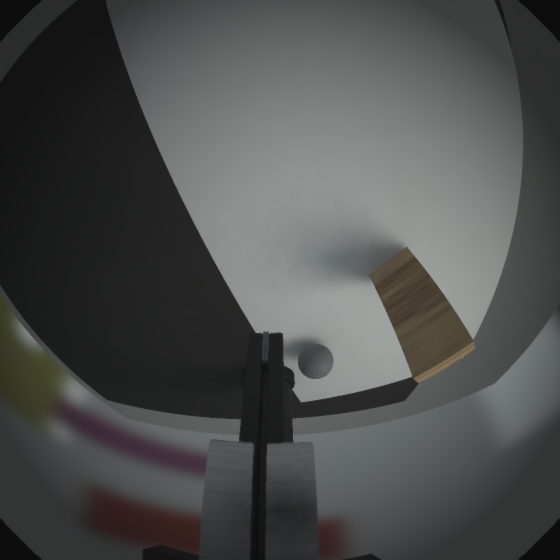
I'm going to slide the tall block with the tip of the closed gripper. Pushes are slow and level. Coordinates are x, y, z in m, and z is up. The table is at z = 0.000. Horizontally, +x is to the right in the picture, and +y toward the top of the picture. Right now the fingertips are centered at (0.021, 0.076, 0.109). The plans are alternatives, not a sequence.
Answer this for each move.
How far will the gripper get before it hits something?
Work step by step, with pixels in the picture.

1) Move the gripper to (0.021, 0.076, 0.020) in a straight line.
Path of the gripper's tip: (267, 339) to (271, 256)
Height above the table: 0.109 m to 0.020 m
Nothing is in the way.
Answer: All the way

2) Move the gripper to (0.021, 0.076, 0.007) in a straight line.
Path of the gripper's tip: (267, 339) to (271, 248)
Height above the table: 0.109 m to 0.007 m
Nothing is in the way.
Answer: All the way
